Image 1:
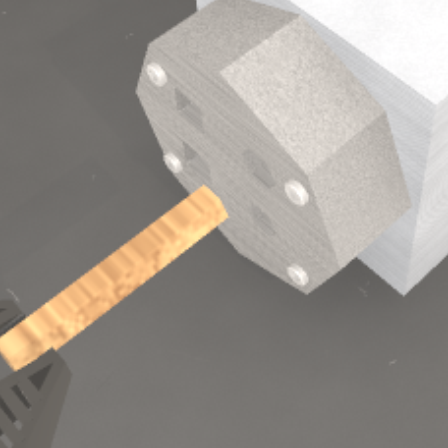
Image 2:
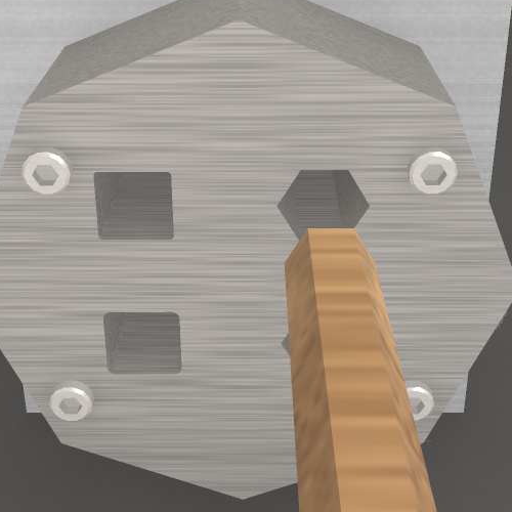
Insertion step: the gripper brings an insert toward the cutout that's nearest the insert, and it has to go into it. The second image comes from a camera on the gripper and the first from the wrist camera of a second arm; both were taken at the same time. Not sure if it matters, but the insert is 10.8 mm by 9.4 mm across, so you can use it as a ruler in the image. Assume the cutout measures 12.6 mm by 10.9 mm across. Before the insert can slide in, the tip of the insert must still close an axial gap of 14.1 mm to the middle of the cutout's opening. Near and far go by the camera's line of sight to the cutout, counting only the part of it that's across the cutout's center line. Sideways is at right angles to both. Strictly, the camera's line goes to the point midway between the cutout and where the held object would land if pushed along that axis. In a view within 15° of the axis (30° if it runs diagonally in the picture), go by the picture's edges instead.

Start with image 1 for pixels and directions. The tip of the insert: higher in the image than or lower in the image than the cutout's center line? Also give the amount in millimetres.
Higher, 0.2 mm
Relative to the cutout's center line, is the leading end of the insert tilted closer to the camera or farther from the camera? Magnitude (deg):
Farther, 1°
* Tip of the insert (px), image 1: (213, 203)
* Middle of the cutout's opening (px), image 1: (258, 169)
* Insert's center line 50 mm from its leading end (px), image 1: (43, 332)
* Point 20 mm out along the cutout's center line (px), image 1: (194, 218)
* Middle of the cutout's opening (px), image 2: (323, 206)
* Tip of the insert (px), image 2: (329, 262)
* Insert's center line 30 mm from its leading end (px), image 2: (358, 447)
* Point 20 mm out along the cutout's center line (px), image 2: (336, 290)
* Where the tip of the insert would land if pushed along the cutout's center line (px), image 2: (321, 206)
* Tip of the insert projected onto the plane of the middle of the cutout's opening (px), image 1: (257, 168)
